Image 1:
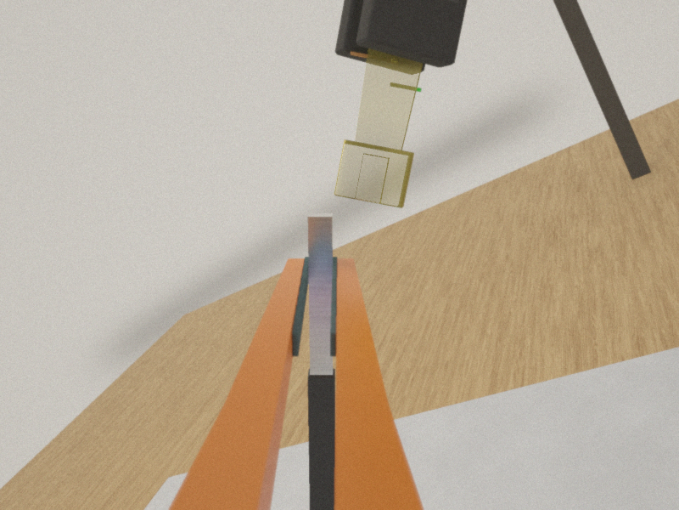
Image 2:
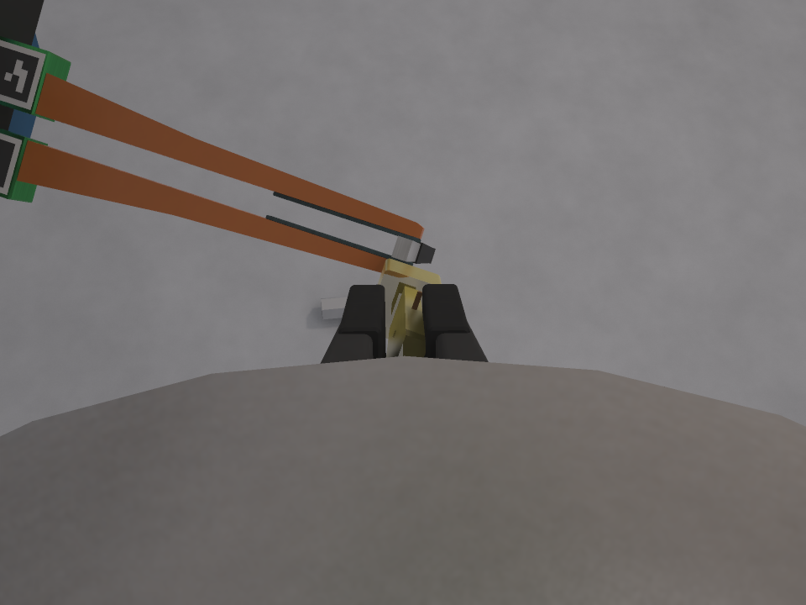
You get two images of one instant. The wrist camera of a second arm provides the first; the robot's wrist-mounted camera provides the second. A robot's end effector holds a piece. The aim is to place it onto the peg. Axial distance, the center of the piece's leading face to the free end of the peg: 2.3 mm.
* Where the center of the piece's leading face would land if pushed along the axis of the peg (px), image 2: (404,295)
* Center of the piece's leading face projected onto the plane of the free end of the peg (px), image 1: (367,211)
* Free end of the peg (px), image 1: (320,214)
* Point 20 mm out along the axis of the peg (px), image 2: (394,247)
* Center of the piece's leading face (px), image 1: (367,201)
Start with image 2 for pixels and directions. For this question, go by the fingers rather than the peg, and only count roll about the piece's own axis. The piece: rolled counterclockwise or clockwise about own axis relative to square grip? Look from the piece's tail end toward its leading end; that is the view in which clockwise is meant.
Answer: Clockwise
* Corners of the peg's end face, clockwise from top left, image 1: (308,213), (332,213), (332,216), (307,216)
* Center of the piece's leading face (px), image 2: (403,295)
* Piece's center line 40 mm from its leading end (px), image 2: (404,353)
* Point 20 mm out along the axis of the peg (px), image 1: (319,119)
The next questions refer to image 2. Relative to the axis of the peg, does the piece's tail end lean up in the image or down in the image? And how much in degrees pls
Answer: Down, 12.6 deg
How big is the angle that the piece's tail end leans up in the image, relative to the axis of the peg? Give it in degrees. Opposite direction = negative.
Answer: -12.6
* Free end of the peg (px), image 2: (401,248)
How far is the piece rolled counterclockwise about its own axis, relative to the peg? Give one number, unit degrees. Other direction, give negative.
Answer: -1.2
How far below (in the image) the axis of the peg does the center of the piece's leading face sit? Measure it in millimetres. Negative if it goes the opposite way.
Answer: +11
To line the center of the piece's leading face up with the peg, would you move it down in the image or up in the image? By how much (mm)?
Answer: Up, 11 mm
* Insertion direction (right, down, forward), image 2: [0.08, -0.06, 0.99]
